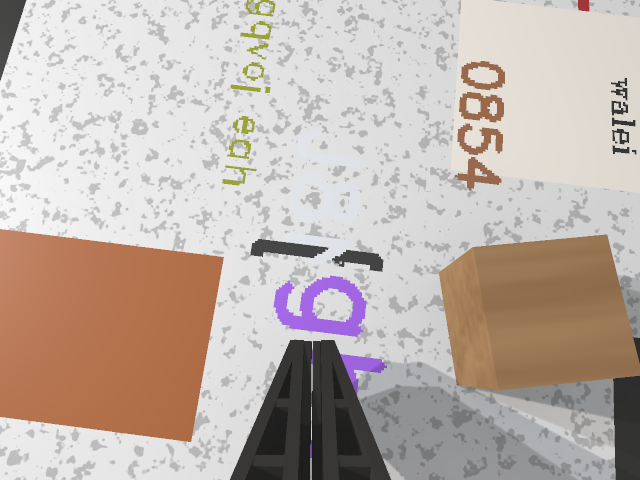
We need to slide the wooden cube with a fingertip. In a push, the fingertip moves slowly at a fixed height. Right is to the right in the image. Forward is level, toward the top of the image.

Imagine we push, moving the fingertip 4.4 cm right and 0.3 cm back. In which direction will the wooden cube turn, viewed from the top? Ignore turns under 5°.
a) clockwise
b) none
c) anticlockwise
c
